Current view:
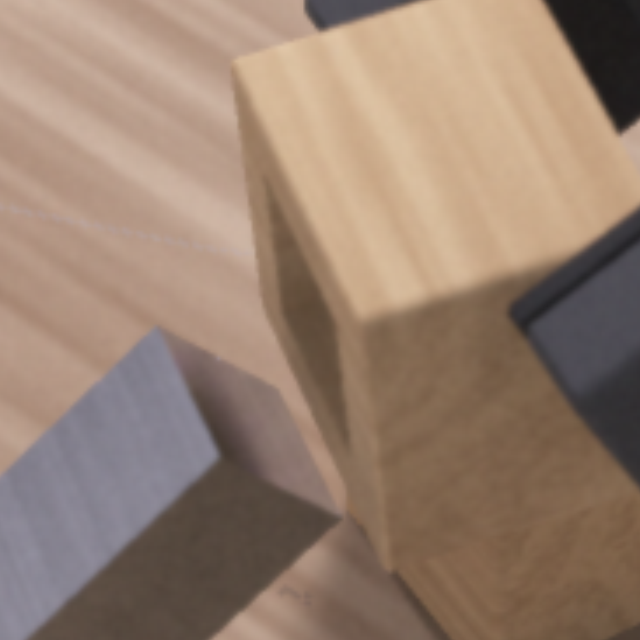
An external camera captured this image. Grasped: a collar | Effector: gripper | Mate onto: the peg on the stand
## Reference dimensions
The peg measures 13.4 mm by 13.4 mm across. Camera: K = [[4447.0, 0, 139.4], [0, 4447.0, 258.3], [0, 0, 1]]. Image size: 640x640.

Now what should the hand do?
Swing the collar's tail end 25.4° toward the top of the picture and 28.3° toward the viewer, pivoting on its leading end. Shift the collar 2.4 mm toward the bottom of the picture and 6.1 mm away from the viewer. Then push it straight on.

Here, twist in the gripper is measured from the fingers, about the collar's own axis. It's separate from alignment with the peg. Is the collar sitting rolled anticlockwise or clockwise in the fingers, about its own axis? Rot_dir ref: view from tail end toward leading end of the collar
Anticlockwise

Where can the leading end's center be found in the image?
(308, 318)

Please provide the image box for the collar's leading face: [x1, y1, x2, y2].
[227, 53, 388, 581]

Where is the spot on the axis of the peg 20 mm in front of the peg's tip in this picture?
(448, 233)

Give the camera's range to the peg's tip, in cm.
31.3 cm

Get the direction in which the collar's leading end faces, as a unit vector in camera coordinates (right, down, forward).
[-0.95, 0.30, -0.13]

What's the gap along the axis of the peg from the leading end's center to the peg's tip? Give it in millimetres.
10.4 mm

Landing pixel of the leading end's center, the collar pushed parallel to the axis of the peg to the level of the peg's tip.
(204, 416)
